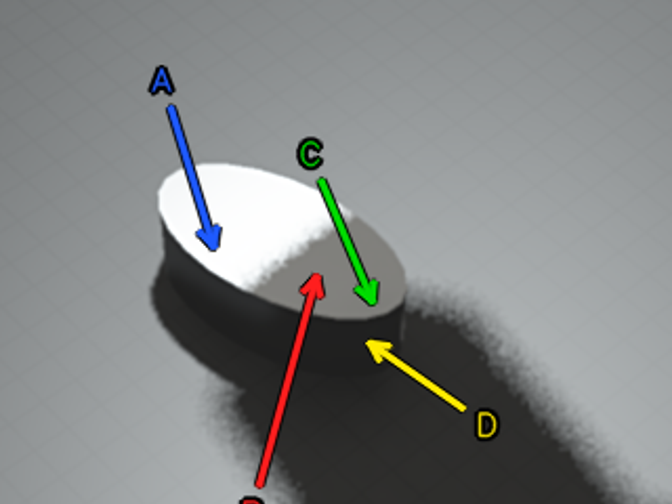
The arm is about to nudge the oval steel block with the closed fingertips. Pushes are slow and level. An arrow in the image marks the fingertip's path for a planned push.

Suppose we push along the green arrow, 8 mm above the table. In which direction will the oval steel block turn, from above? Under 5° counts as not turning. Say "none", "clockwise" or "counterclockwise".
clockwise
